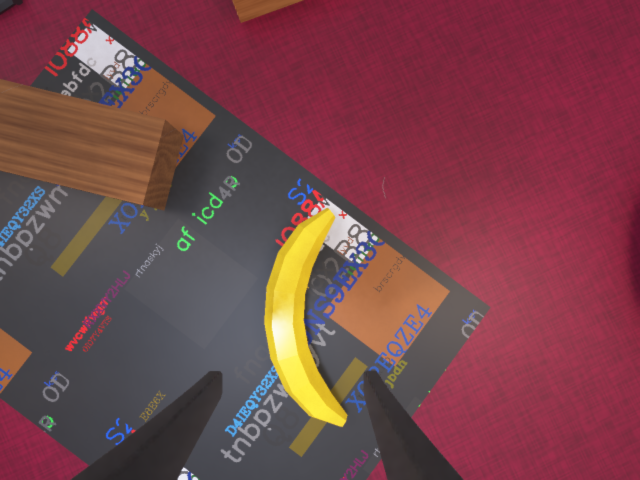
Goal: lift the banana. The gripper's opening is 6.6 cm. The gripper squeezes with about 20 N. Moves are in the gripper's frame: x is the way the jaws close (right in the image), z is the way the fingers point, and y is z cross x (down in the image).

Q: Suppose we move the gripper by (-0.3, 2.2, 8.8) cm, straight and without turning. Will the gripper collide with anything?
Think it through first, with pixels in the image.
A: Path of the gripper's tip: (293, 383) to (296, 365)
Height above the table: 9.6 cm to 0.7 cm
Nothing is in the way.
Answer: No
